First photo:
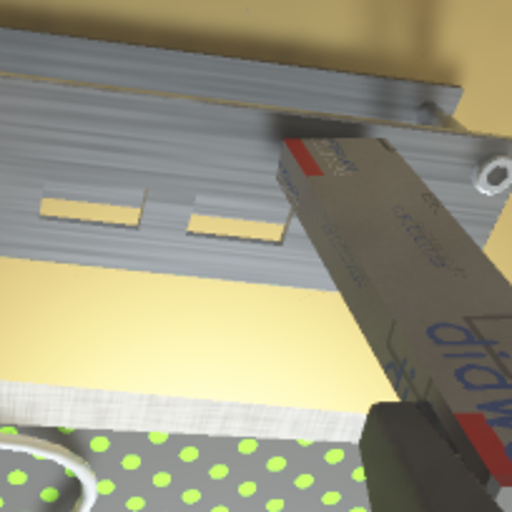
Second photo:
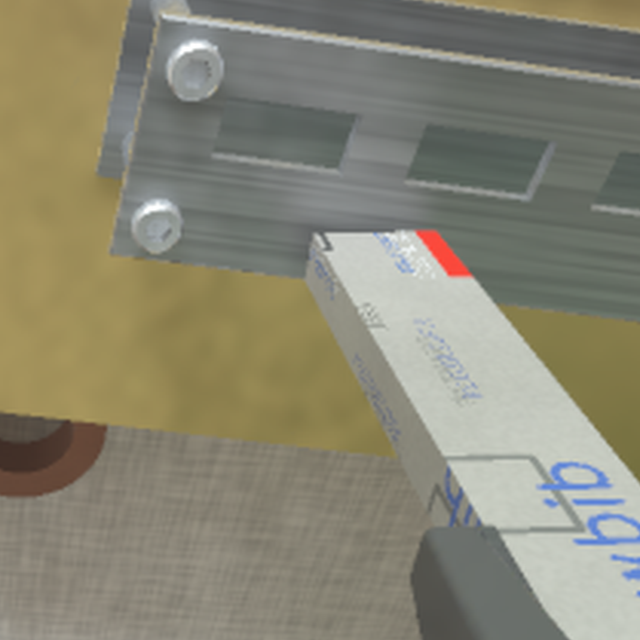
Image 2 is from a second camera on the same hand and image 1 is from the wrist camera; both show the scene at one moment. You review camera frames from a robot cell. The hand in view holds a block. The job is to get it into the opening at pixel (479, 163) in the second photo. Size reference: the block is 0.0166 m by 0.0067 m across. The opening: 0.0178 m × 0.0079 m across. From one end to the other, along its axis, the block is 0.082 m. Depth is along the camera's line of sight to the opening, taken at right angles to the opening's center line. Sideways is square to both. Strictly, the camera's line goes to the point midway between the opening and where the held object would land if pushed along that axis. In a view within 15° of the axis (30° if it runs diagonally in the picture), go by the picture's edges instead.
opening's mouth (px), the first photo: (240, 220)
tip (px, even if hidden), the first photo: (328, 156)
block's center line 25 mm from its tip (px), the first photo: (376, 225)
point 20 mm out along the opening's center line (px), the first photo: (269, 275)
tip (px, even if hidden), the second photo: (367, 253)
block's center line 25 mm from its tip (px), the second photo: (424, 340)
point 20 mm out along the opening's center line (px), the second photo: (535, 227)
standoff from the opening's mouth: 1.6 mm
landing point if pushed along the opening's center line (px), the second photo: (364, 248)
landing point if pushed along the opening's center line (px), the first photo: (325, 153)
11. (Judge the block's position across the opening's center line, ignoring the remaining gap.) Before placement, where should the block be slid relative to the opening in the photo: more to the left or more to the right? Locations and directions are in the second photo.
It should be slid more to the right.
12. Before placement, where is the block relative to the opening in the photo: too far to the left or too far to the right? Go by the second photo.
It's too far to the left.
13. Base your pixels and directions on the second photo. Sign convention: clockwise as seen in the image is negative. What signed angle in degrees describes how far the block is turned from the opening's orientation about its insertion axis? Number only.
8.5
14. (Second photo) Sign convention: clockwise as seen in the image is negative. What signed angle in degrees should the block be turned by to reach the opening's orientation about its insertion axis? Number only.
-8.5
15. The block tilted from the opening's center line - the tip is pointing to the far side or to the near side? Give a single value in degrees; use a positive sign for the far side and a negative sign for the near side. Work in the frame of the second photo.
0.4
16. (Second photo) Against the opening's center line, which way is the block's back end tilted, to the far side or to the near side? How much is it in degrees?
near side, 0.4°
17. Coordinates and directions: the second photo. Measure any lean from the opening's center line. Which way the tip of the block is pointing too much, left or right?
It points too much to the left.
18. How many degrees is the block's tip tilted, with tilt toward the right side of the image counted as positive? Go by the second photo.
-1.8°
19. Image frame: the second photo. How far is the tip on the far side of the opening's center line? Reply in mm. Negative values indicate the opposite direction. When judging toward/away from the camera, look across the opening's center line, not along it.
0.1
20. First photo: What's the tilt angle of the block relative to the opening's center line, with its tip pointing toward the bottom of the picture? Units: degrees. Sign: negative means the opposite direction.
-1.5
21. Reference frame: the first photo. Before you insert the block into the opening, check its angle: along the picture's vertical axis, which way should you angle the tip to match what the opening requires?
Down
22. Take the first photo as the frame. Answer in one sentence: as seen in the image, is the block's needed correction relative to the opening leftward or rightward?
Its needed correction is leftward.
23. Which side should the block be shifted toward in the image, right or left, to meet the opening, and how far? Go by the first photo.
Left, 12.4 mm
